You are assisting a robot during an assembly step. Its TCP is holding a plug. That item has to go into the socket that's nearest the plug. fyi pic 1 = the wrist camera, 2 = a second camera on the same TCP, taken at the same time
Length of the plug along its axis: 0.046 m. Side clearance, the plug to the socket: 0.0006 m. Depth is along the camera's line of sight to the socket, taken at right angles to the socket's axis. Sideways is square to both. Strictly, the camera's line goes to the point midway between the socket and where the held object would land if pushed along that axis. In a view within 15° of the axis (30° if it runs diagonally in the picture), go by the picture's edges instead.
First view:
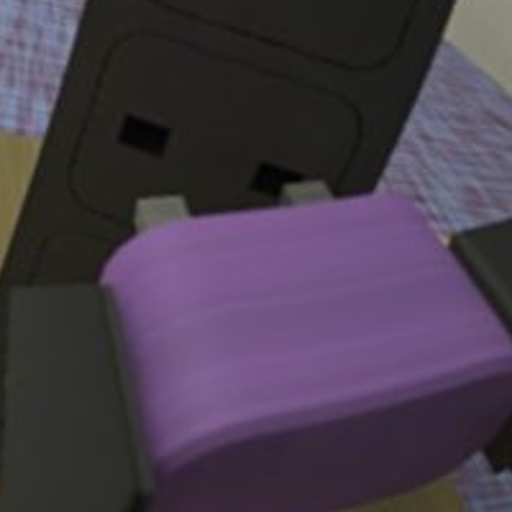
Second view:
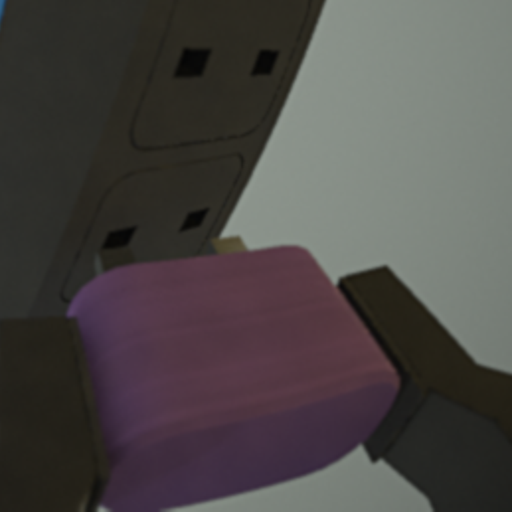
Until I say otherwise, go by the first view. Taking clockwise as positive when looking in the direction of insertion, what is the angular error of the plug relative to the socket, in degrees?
-13°
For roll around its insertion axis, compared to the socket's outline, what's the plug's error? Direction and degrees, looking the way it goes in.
Counterclockwise 13°
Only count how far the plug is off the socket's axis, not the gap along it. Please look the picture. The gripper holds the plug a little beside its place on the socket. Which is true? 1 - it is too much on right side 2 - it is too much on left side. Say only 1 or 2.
1
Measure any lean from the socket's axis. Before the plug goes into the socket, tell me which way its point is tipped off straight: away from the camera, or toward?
Toward
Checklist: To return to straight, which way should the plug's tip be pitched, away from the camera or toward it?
The tip should be pitched 8° away from the camera.
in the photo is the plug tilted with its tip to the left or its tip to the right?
left
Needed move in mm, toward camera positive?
2.3 mm
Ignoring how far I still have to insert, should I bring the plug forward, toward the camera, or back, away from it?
I should bring it forward.
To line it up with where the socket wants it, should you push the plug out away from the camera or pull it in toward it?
Pull in
